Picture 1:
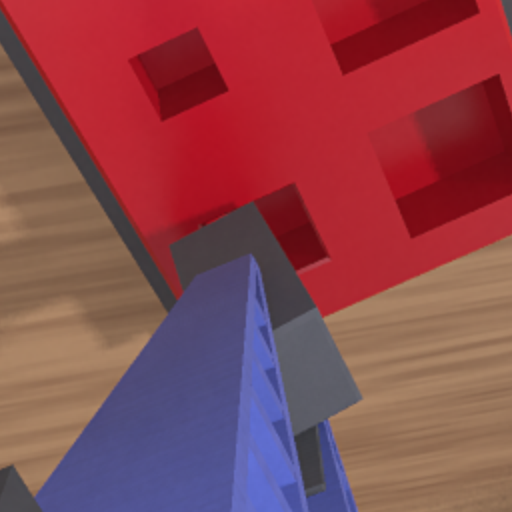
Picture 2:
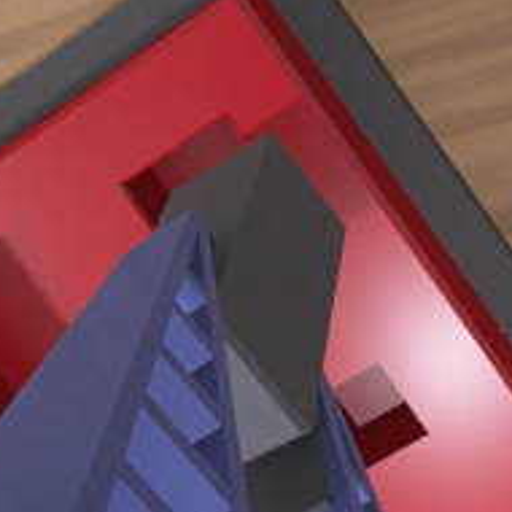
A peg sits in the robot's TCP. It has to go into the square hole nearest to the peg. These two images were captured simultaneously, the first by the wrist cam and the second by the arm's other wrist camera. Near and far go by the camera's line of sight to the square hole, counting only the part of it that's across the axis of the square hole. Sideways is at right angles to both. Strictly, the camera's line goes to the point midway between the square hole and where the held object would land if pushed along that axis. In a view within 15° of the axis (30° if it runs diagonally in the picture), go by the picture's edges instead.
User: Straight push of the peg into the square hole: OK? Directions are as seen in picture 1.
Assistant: Not yet. Swing the peg's rear end 6° left and 9° away from the camera, pivoting on its tip. Move the peg 10.9 mm right and 2.5 mm away from the camera. Then guide it straight in.
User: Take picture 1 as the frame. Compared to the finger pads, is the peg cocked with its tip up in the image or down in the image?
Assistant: Up
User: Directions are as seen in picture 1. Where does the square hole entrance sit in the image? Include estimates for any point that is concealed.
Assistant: (266, 243)
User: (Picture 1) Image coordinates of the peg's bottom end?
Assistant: (230, 258)
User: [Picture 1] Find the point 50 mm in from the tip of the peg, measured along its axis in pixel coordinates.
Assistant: (272, 351)
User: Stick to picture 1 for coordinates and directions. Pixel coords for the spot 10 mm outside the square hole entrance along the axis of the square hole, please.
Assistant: (272, 263)
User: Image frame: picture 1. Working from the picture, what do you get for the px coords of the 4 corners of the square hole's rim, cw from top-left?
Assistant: (201, 226), (292, 185), (328, 259), (241, 297)
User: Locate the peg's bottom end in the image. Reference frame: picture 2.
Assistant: (259, 206)
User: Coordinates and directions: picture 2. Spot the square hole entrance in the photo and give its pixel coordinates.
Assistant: (211, 203)
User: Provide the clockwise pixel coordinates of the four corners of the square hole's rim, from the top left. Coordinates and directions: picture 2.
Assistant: (122, 185), (226, 115), (302, 222), (197, 288)
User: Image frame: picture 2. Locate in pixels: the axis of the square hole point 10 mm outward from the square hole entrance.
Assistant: (204, 219)
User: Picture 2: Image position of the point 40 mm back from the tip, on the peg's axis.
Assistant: (224, 318)
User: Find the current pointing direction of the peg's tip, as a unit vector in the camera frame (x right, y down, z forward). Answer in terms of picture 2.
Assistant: [0.19, -0.36, 0.91]
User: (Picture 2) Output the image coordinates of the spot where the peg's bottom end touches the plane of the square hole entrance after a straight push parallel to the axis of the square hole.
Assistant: (263, 196)
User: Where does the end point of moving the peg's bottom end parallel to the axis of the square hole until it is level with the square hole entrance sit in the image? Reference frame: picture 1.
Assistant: (227, 245)
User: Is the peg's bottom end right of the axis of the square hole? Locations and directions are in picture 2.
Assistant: Yes
